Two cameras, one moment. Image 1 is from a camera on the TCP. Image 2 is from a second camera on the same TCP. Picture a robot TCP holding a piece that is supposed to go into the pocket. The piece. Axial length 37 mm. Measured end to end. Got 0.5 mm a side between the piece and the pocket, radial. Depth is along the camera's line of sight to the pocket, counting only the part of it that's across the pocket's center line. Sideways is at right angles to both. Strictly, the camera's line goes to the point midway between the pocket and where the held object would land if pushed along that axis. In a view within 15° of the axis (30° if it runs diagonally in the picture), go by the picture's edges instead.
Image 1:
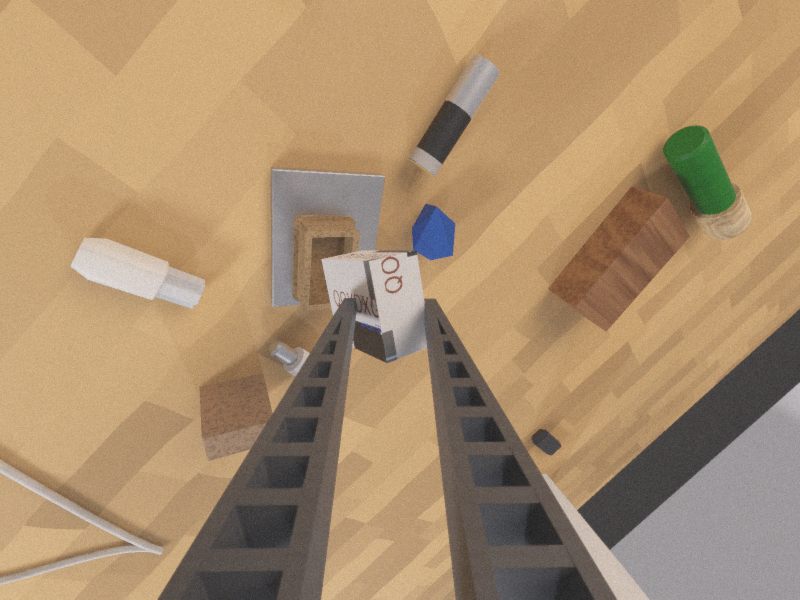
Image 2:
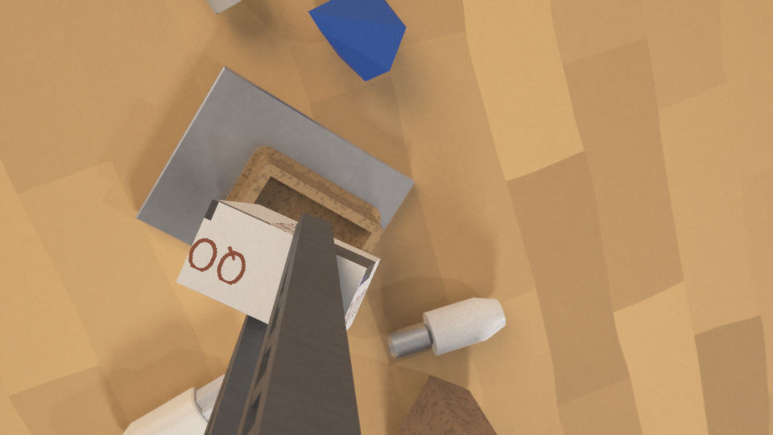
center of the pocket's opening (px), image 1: (330, 271)
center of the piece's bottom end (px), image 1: (350, 295)
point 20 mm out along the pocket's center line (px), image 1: (344, 293)
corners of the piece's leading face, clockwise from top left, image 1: (321, 259), (362, 250), (376, 327), (338, 340)
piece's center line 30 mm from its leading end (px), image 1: (390, 303)
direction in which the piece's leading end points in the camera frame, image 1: [-0.54, -0.10, 0.84]
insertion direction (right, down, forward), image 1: [-0.41, -0.50, 0.77]
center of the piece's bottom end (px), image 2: (305, 264)
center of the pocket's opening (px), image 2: (305, 232)
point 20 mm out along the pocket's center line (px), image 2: (314, 258)
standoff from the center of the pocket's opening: 28 mm
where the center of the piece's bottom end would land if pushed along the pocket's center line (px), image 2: (293, 228)
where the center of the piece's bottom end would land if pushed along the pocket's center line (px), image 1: (330, 264)

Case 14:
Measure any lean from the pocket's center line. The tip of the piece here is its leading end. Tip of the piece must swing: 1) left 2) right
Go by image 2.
1

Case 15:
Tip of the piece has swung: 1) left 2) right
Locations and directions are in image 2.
2

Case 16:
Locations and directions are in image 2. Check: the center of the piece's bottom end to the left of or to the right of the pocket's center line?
left

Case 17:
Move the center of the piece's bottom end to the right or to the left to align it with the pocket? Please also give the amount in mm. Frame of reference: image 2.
right, 3 mm

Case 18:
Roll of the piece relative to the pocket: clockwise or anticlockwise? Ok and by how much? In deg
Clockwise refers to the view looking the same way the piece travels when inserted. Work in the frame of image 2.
anticlockwise, 8 degrees

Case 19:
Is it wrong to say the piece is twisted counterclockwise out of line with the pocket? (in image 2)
No

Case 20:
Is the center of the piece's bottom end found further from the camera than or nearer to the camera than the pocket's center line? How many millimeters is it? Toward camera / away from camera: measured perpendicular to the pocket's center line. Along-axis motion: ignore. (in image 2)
nearer, 2 mm

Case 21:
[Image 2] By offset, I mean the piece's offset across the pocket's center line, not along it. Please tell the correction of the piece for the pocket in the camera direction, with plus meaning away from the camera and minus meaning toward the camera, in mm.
+2 mm

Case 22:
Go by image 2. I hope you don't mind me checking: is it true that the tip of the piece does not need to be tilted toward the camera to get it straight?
No

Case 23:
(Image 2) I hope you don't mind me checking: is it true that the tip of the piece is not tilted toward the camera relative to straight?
Yes

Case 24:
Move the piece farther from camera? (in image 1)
Yes

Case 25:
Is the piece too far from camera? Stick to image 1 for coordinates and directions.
No

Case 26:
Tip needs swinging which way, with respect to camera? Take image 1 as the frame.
Toward the camera.

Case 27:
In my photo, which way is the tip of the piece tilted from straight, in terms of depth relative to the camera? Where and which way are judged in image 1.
Away from the camera
